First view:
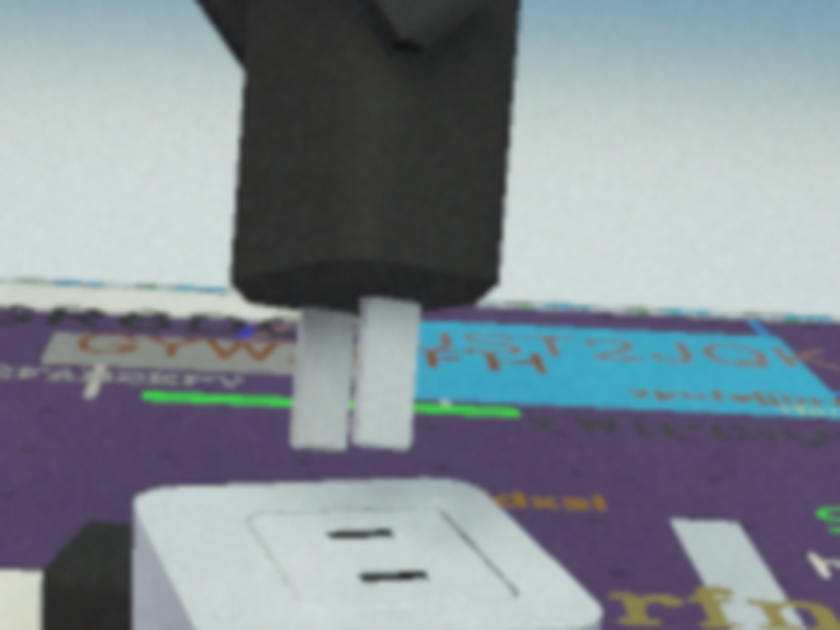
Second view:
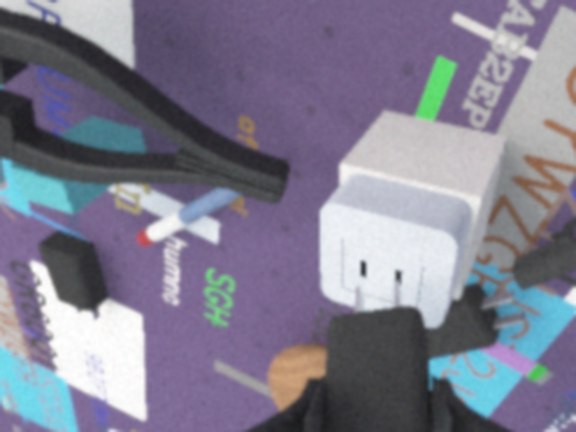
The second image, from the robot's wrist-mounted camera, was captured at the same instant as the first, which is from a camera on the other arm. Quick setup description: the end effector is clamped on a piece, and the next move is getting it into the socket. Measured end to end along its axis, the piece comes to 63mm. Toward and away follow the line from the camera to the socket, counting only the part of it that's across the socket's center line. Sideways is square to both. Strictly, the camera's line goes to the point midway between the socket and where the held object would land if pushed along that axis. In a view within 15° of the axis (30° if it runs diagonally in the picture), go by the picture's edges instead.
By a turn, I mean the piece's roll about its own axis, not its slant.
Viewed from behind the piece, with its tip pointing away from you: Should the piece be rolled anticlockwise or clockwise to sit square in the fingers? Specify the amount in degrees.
12.3° clockwise

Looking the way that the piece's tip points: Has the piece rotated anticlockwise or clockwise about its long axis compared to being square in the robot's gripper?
Anticlockwise
